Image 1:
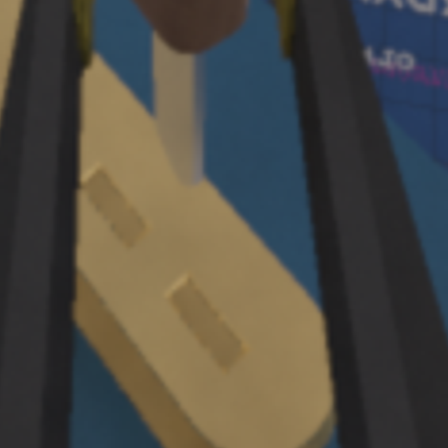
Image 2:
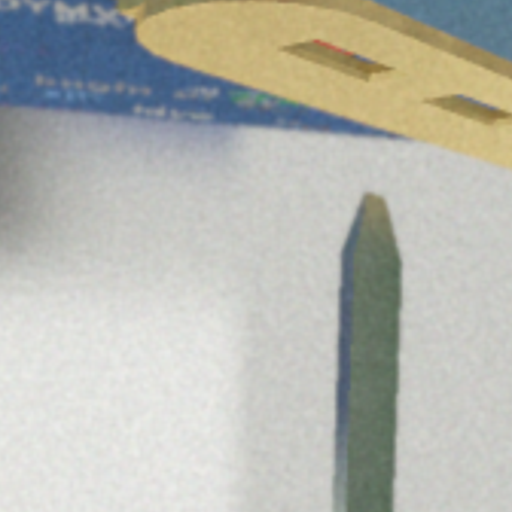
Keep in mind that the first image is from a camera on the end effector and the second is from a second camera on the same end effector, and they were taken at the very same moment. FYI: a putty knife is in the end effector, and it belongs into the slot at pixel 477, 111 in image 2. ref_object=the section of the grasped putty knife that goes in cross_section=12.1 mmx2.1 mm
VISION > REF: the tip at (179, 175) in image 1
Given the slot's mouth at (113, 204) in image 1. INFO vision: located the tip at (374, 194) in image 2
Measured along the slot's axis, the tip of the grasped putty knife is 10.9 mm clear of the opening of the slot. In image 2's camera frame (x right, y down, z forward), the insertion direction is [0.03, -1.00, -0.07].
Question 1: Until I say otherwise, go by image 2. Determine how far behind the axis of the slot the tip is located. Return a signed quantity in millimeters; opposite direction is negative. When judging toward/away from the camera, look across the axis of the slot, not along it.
-0.6
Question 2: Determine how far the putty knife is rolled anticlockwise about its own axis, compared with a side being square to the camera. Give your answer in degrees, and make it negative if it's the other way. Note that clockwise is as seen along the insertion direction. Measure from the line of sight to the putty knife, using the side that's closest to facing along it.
31
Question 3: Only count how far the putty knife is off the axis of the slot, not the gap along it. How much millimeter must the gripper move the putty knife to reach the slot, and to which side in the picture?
12.6 mm to the right
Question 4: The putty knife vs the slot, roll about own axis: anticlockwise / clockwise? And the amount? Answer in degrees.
8 degrees clockwise
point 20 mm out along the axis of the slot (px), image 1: (109, 153)
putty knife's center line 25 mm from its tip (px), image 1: (178, 106)
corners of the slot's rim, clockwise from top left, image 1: (80, 182), (99, 166), (148, 226), (128, 244)
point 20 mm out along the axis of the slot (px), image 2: (470, 270)
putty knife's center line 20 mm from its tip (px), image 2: (369, 353)
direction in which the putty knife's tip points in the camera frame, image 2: [0.03, -1.00, -0.07]
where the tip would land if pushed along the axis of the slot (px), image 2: (377, 107)
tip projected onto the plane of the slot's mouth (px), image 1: (179, 202)
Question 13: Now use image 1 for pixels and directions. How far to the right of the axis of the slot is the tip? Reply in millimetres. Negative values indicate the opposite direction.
12.6
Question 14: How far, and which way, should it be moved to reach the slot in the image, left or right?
12.6 mm left
